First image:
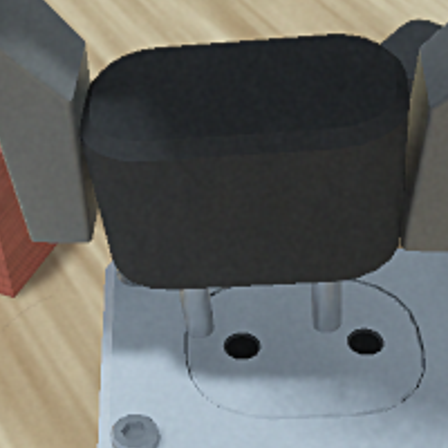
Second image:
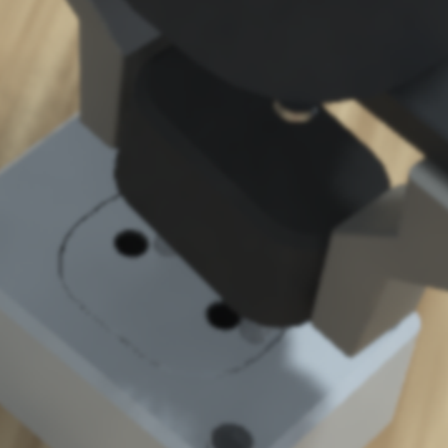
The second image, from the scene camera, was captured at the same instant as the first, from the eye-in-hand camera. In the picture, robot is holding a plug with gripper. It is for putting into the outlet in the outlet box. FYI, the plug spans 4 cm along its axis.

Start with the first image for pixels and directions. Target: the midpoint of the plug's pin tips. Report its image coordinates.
(263, 327)
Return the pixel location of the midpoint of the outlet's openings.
(303, 343)
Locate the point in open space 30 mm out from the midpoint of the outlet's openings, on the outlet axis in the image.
(320, 180)
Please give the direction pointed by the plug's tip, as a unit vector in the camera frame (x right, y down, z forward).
[0.10, 0.59, 0.80]
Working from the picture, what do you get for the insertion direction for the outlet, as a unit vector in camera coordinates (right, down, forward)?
[0.00, 0.60, 0.80]
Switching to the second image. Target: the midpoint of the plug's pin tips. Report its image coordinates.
(209, 289)
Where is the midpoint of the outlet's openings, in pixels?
(176, 278)
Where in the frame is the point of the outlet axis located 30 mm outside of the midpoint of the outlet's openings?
(196, 152)
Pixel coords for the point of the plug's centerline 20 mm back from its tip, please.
(235, 214)
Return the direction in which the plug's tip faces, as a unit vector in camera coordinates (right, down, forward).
[-0.08, 0.61, 0.79]
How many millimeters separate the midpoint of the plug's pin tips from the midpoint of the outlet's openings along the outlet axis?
3.6 mm
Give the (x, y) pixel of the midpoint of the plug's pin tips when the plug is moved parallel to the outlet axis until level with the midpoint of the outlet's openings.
(207, 304)
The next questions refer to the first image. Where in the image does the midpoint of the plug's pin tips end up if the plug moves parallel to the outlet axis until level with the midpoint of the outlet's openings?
(262, 344)
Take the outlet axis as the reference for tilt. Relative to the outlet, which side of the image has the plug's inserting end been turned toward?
Right
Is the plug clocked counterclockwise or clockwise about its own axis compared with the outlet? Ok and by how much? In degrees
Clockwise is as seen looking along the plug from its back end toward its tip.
5° clockwise
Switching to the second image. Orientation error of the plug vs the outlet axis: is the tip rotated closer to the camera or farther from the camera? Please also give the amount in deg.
3° farther
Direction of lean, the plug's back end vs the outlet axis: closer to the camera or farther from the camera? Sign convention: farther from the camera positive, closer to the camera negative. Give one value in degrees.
-3
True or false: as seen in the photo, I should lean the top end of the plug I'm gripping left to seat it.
True
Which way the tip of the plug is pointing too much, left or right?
It points too much to the left.
